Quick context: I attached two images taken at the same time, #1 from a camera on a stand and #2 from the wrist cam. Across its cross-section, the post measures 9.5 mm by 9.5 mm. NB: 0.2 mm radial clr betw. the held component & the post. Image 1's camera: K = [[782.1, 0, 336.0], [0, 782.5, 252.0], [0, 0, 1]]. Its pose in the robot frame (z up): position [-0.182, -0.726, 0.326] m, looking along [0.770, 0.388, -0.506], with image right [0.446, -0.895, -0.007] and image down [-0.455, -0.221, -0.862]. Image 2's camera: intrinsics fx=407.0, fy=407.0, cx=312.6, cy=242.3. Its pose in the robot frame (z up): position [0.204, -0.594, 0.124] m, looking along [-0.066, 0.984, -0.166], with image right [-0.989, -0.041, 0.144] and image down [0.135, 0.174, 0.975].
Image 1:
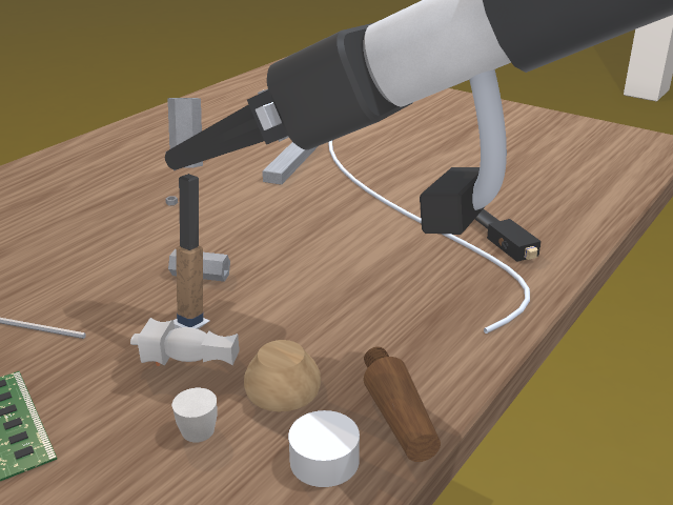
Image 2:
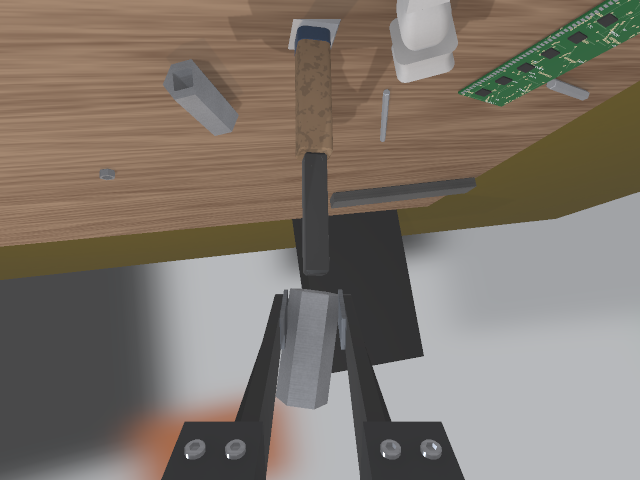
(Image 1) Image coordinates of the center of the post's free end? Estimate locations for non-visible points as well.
(188, 176)
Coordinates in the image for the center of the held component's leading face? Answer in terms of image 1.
(186, 166)
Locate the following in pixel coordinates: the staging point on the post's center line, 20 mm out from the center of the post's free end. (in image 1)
(188, 146)
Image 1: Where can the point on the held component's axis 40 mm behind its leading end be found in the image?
(184, 103)
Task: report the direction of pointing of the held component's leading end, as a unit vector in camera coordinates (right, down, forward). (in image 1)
[-0.01, 0.97, 0.23]
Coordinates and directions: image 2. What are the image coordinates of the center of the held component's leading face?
(315, 291)
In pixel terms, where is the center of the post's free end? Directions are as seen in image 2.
(316, 274)
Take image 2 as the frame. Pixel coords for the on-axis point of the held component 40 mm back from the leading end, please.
(302, 390)
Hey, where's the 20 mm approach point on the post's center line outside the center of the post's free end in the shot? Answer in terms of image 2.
(316, 324)
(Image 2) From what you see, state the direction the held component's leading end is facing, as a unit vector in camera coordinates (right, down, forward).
[0.13, -0.99, 0.06]
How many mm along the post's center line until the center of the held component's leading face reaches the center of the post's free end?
6.6 mm
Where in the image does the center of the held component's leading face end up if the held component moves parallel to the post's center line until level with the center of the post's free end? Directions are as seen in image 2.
(315, 275)
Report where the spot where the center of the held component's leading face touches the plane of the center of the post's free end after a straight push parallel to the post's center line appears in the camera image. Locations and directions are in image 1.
(186, 175)
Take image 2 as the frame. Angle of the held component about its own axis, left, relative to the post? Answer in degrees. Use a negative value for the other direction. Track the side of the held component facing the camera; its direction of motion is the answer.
10
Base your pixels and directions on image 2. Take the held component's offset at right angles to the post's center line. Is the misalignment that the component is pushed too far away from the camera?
Yes
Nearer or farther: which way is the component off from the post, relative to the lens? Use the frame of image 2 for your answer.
Farther
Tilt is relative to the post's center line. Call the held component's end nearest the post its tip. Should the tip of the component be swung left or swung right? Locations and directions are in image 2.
It should be swung left.
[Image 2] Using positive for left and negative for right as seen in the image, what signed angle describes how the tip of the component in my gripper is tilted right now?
-8°
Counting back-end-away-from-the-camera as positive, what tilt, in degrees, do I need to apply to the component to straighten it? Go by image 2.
-7 degrees
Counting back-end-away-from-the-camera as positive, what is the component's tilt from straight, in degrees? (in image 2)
7 degrees
